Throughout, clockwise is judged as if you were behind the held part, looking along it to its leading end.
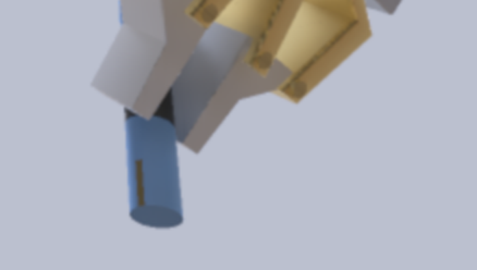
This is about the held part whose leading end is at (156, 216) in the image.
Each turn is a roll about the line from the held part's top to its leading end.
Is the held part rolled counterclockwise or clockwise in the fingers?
clockwise
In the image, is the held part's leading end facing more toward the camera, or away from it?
toward
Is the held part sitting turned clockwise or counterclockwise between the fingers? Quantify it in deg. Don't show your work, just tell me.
24 deg clockwise
